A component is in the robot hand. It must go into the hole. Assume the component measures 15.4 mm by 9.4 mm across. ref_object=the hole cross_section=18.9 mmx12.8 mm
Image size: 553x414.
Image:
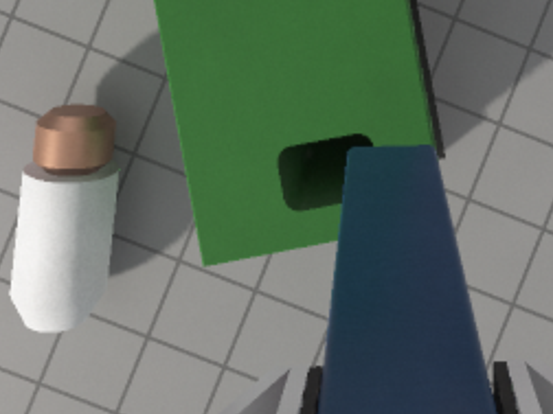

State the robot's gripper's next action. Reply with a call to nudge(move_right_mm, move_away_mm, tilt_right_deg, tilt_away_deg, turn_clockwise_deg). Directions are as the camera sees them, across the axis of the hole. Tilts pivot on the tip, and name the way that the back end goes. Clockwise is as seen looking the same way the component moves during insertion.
nudge(-11.5, 6.9, -2, -1, -10)
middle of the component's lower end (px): (392,172)
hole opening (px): (328,172)
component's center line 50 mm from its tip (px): (400,323)
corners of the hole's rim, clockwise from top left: (274,149), (370,130), (382,195), (286,214)
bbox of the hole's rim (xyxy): [274, 130, 382, 214]
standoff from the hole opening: 16.0 mm
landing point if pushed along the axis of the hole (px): (393,146)
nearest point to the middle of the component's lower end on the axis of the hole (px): (320,201)
